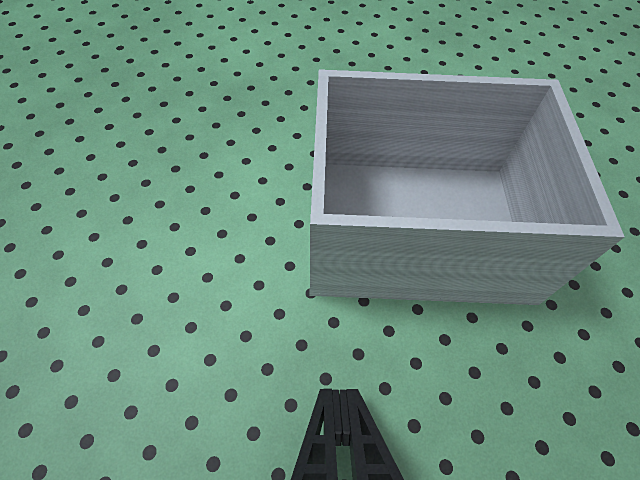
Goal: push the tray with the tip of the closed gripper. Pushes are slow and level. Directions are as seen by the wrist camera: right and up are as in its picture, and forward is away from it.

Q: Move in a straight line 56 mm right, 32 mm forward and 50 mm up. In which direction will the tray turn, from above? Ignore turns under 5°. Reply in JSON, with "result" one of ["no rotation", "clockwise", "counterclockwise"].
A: {"result": "counterclockwise"}

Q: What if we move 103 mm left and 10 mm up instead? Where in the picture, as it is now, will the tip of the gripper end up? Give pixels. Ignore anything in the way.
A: [45, 366]

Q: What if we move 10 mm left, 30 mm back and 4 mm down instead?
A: [309, 451]
